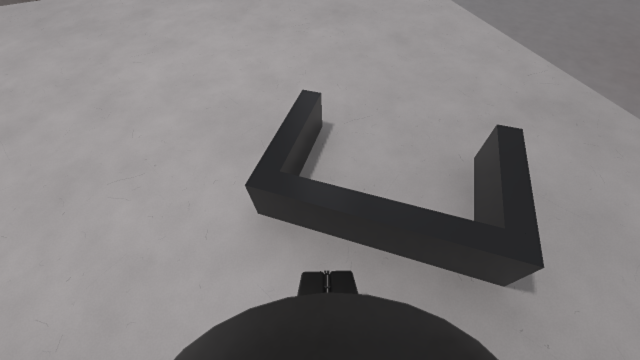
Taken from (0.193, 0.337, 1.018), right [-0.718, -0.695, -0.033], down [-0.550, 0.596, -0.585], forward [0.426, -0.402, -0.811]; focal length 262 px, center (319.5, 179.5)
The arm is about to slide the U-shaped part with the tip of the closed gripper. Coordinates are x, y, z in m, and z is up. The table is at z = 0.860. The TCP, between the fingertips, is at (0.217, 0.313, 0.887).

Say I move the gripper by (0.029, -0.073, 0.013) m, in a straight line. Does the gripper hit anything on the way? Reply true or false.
true
